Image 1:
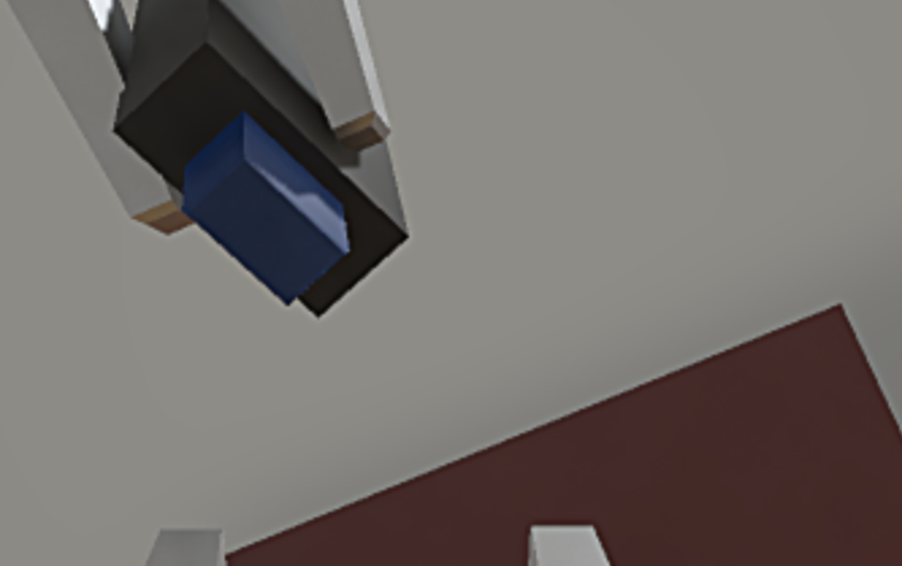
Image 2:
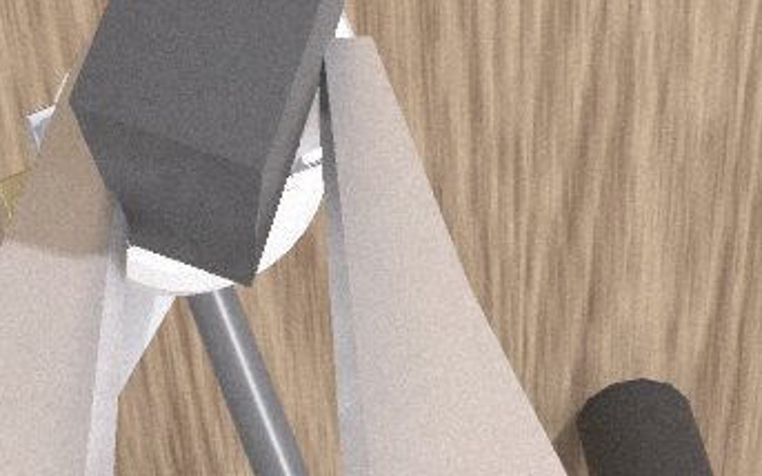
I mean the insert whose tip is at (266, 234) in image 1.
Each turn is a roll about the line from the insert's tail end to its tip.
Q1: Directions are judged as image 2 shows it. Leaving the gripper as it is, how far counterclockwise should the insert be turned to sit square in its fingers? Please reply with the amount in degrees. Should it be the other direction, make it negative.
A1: 20
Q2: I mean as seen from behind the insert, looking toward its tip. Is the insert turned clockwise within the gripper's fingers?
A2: Yes
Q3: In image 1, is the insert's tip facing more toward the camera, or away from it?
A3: Toward
